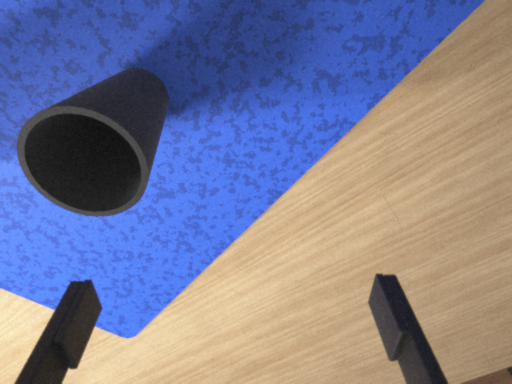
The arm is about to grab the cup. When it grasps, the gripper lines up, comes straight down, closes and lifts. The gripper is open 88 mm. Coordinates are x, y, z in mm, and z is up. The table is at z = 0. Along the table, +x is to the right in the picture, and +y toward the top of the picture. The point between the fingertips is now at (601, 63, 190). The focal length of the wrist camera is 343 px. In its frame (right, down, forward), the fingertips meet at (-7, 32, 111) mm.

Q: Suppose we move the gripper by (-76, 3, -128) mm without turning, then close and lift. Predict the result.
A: It's held firmly, and lifts cleanly.

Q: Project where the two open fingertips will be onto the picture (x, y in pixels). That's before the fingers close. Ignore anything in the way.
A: (47, 128) and (189, 126)

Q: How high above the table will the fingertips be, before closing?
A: 62 mm
